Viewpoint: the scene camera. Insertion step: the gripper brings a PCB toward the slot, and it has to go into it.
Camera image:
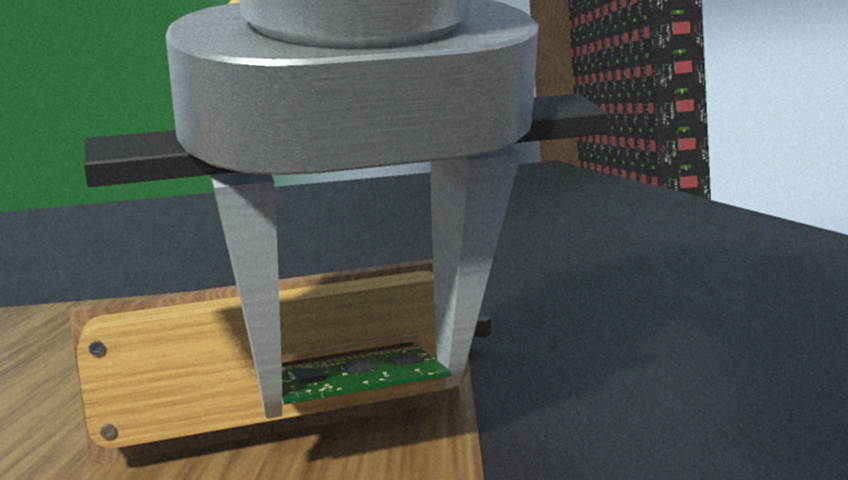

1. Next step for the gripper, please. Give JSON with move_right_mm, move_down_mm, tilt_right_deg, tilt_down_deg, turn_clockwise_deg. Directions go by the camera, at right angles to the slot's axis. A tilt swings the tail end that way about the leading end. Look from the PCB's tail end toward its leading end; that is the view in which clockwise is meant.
{"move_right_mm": 0.0, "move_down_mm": 0.2, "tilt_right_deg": 0, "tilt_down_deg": 0, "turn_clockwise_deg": 0}
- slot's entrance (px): (340, 356)
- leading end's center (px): (343, 359)
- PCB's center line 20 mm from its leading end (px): (358, 375)
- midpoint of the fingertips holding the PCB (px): (362, 397)
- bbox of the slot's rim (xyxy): [263, 341, 414, 372]
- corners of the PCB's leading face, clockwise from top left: (268, 369), (415, 345), (416, 350), (268, 374)
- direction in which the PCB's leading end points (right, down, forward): [-0.29, -0.11, 0.95]
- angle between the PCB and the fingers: 71°
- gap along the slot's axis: 5.1 mm
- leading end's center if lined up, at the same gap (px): (344, 360)
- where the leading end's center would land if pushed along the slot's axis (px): (340, 355)
